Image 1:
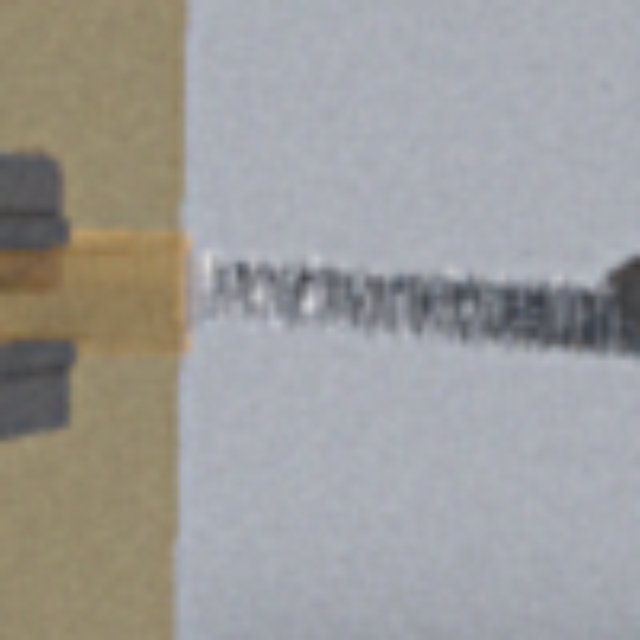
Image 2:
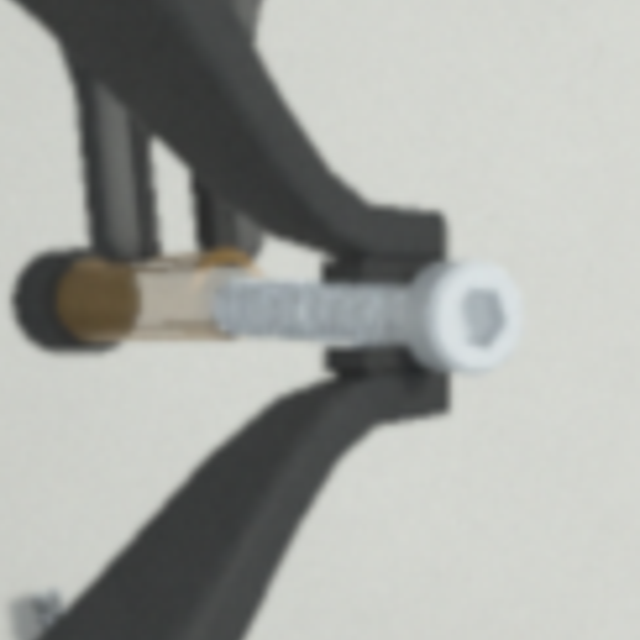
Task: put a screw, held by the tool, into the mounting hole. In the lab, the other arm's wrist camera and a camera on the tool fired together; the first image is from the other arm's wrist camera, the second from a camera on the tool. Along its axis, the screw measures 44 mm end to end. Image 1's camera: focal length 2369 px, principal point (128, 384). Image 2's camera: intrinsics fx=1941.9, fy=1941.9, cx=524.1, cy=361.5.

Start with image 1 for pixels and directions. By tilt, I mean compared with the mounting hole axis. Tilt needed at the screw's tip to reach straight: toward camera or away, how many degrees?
Away, 2°

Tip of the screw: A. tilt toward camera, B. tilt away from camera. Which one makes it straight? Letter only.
B

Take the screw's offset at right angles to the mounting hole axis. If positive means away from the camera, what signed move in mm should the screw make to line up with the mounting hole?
-1.2 mm

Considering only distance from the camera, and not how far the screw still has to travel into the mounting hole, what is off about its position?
It is too far from the camera

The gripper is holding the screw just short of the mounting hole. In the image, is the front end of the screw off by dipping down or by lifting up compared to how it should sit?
up

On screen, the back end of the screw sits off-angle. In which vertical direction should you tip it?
Up
